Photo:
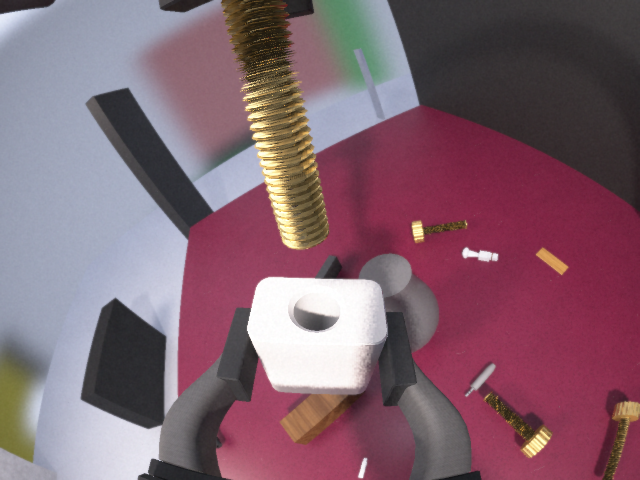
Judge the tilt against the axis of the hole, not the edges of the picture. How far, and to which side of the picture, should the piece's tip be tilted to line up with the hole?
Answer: 10° to the left
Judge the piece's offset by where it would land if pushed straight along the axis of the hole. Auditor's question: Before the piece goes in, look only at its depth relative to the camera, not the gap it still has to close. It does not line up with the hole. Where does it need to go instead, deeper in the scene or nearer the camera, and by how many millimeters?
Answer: Nearer the camera, 10.4 mm
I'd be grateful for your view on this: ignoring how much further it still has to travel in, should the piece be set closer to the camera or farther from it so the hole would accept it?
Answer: closer
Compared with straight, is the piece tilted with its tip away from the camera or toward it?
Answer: It's tilted with its tip toward the camera.
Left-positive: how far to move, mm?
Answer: -2.7 mm
